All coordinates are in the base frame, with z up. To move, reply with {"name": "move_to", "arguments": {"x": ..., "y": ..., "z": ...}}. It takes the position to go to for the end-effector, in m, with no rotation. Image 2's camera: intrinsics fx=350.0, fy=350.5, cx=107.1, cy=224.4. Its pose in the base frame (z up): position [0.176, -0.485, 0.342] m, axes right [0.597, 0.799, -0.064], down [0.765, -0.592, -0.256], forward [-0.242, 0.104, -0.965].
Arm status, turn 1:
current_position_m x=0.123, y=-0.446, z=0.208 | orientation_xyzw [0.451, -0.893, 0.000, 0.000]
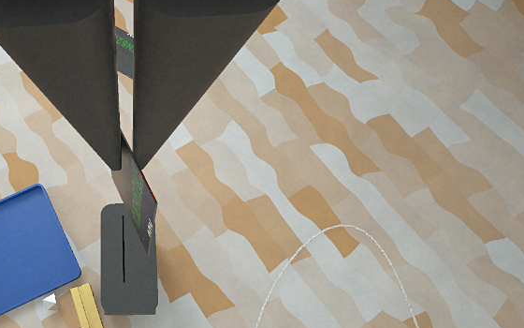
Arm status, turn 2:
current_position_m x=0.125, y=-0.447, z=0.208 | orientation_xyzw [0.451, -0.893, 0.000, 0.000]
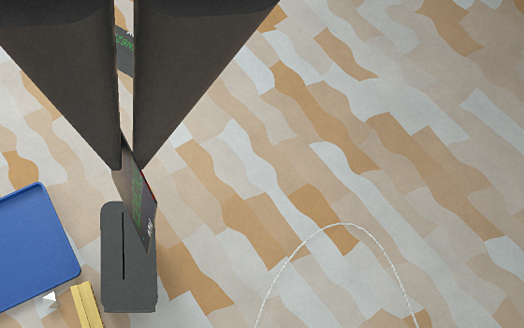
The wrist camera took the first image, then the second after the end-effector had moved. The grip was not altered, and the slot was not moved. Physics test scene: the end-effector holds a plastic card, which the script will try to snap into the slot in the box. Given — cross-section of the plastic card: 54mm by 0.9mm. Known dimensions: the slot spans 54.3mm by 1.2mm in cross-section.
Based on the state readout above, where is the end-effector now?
x=0.125, y=-0.447, z=0.208
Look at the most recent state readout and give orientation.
[0.451, -0.893, 0.000, 0.000]
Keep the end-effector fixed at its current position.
{"name": "move_to", "arguments": {"x": 0.125, "y": -0.447, "z": 0.208}}
